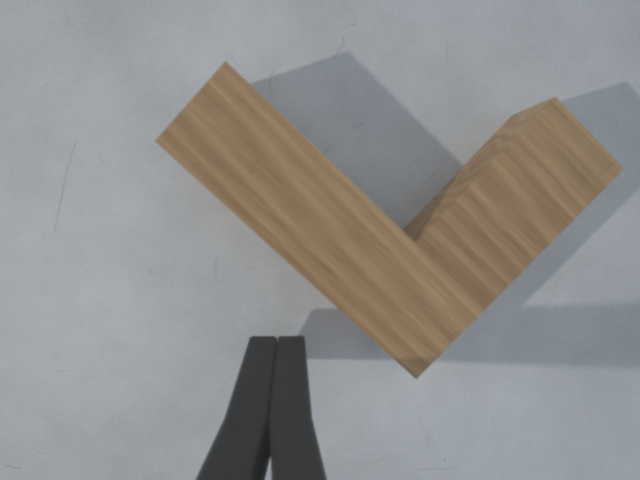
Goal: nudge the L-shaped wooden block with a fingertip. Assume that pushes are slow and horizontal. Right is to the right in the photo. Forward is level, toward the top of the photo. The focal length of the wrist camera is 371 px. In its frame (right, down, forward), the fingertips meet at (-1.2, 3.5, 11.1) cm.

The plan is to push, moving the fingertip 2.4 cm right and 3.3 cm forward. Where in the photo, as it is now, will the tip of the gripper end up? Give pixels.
(358, 245)

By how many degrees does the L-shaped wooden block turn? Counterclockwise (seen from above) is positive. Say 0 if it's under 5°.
0

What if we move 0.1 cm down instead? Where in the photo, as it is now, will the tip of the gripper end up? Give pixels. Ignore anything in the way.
(278, 354)
